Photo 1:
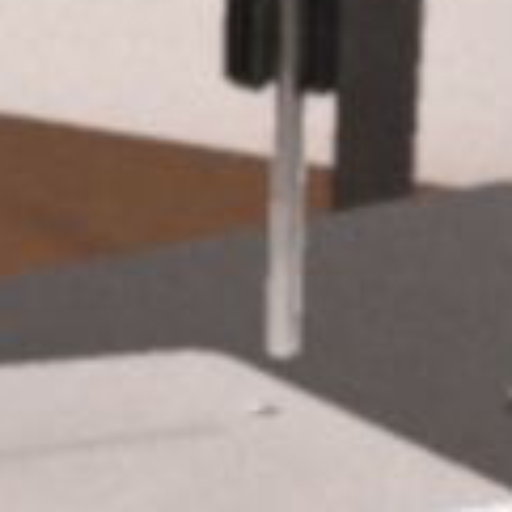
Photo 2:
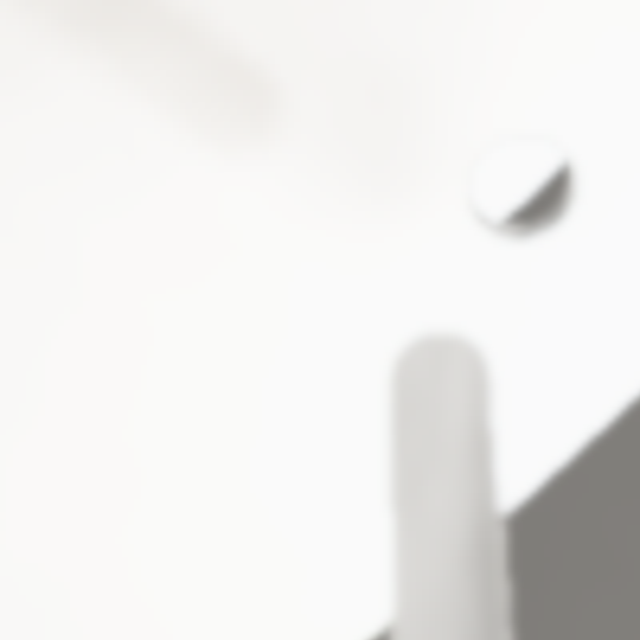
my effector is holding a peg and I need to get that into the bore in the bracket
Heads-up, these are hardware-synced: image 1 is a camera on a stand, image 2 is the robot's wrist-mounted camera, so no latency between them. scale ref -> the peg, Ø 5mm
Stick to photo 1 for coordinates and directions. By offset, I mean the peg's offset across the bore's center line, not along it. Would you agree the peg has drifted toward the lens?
Yes
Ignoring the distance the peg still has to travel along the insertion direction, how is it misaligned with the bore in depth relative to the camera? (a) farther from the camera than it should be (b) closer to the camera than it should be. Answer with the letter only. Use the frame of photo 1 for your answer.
b
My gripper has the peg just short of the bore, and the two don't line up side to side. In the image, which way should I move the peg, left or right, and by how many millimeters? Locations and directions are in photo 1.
Left, 2.6 mm
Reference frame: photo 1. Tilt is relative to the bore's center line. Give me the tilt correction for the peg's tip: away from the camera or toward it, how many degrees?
Toward the camera, 5°
